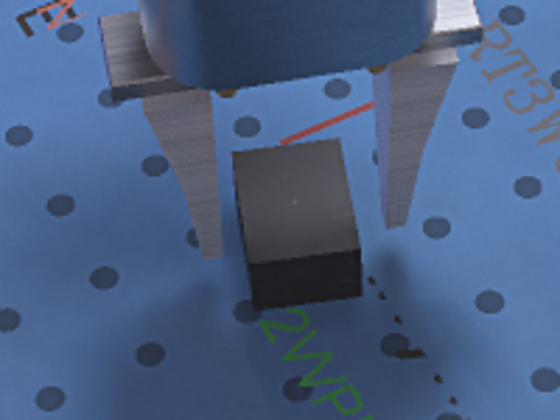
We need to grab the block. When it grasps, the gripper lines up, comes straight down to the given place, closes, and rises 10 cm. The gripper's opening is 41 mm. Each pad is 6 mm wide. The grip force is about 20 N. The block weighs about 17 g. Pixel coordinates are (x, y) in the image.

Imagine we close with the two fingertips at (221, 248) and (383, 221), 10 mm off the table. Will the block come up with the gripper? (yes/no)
yes
